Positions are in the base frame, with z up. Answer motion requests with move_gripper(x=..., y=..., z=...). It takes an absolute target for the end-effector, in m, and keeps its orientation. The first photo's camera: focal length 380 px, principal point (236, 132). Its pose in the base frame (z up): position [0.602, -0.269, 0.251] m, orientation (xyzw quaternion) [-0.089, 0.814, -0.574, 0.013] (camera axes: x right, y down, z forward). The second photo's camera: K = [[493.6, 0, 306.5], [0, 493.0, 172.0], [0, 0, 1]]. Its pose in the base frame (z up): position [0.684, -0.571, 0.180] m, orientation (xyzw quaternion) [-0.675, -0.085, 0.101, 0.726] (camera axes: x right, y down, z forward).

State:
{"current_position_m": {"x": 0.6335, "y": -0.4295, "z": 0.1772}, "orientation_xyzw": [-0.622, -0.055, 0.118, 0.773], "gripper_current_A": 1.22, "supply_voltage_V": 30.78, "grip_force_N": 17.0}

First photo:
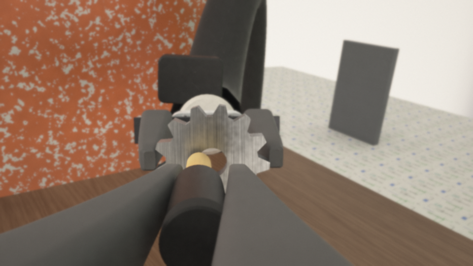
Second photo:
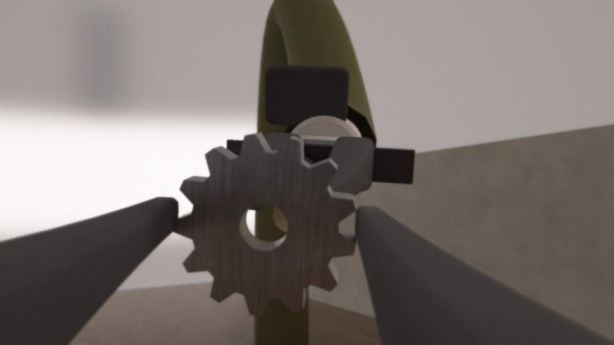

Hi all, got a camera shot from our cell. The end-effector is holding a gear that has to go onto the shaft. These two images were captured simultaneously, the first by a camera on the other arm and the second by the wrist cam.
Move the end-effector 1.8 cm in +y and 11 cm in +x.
move_gripper(x=0.7435, y=-0.4115, z=0.1772)
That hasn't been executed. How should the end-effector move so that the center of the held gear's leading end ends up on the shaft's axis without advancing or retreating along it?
move_gripper(x=0.6395, y=-0.4281, z=0.1773)
